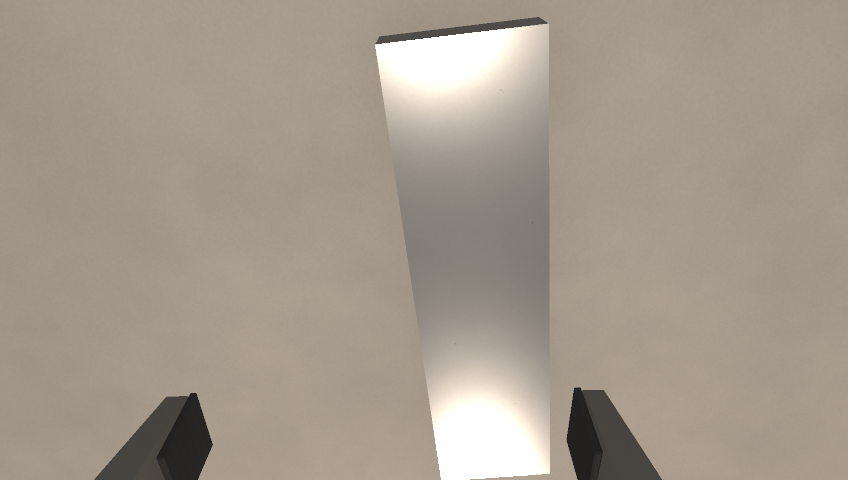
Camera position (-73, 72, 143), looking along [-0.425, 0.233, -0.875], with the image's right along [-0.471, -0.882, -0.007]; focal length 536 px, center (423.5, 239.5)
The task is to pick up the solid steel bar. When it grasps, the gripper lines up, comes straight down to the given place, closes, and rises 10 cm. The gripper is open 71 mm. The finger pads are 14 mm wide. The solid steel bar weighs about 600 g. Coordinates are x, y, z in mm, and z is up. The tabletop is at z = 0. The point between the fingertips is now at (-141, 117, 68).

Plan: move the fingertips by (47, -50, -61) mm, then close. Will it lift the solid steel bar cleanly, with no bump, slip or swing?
No

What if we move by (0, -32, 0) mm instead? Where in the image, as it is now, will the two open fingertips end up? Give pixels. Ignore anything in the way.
(346, 360) and (740, 353)

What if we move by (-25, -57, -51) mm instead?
(494, 264) and (755, 259)

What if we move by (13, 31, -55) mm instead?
(161, 279) and (406, 274)

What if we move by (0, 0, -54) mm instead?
(274, 271) and (525, 266)
